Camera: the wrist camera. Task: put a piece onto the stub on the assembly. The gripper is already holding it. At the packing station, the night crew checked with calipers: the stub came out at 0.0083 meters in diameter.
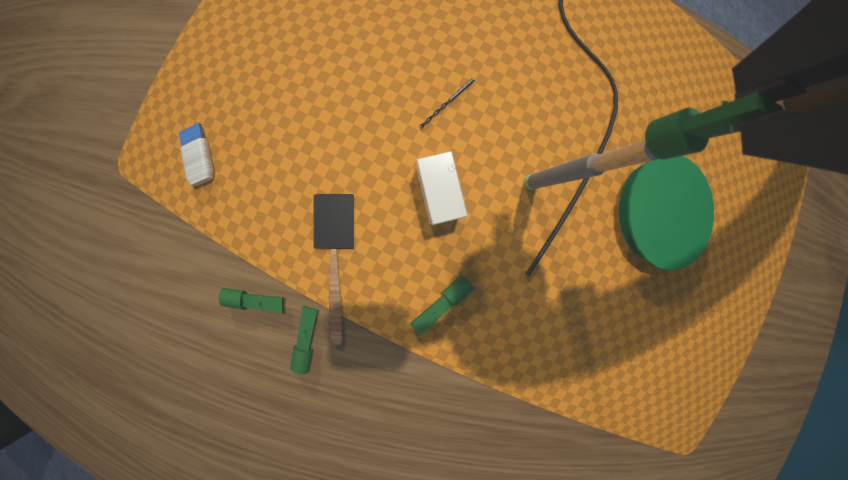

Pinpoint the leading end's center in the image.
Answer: (660, 139)
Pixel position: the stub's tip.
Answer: (653, 149)
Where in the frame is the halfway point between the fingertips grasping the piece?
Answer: (747, 114)
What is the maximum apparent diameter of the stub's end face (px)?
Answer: 22 px
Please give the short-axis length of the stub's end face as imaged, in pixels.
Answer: 16 px
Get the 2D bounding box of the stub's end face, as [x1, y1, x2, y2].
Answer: [644, 138, 661, 160]
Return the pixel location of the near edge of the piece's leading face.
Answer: (645, 143)
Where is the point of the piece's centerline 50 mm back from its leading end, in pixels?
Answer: (764, 109)
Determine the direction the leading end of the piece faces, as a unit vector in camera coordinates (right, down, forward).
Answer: [-0.05, -0.03, 1.00]
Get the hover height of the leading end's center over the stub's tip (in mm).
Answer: 6.5 mm
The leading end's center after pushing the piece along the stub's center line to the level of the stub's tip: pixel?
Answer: (650, 142)
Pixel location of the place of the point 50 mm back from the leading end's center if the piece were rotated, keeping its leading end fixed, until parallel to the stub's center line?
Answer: (765, 109)
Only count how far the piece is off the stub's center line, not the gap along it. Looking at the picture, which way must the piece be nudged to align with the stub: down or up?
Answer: Down
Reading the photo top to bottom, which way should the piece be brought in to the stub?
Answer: Toward the bottom
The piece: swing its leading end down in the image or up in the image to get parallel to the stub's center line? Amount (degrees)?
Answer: 0°
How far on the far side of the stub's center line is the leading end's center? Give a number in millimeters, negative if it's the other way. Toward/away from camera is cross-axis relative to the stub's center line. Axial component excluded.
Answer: -0.2
